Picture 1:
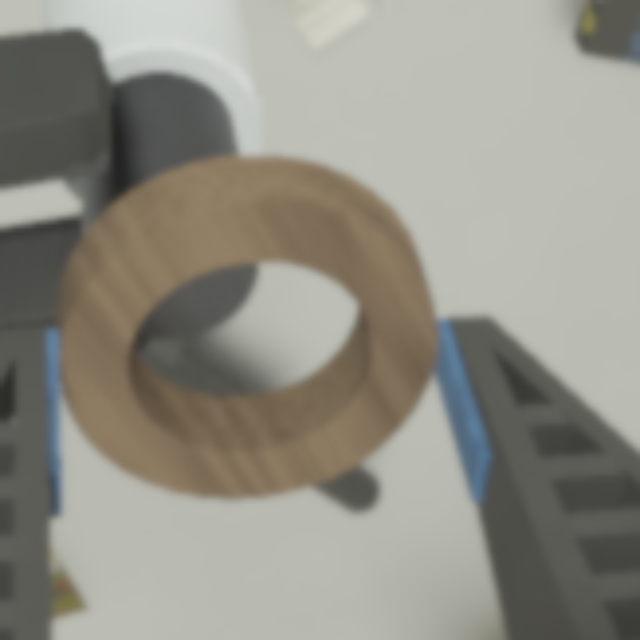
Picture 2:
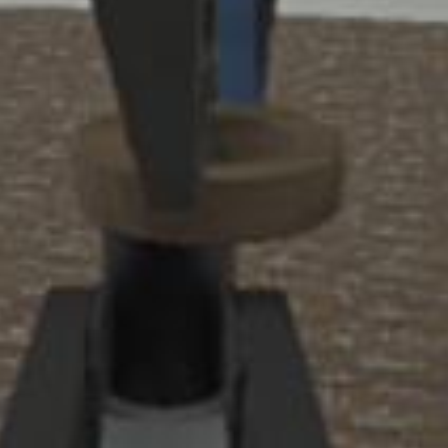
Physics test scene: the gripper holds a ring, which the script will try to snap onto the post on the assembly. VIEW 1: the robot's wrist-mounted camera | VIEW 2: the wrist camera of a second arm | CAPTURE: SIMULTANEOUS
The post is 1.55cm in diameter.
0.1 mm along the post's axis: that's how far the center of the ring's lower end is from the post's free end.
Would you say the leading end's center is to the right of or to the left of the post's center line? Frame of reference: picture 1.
right

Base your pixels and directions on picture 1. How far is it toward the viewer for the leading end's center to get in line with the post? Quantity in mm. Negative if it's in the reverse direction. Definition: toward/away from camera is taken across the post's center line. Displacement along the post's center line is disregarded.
4.9

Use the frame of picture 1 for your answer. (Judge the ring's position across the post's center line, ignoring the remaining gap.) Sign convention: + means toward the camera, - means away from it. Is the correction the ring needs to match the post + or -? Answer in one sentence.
The correction is +.

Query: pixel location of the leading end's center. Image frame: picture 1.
[241, 306]

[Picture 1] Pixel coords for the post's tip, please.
[171, 271]

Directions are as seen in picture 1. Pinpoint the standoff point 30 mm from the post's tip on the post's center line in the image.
[197, 502]

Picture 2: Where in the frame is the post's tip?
[164, 214]

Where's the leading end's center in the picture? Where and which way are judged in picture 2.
[208, 198]

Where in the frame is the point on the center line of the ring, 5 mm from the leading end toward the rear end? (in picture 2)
[209, 159]

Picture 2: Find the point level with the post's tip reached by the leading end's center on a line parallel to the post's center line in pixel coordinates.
[208, 199]

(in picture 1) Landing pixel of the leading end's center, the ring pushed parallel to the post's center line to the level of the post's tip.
[241, 305]
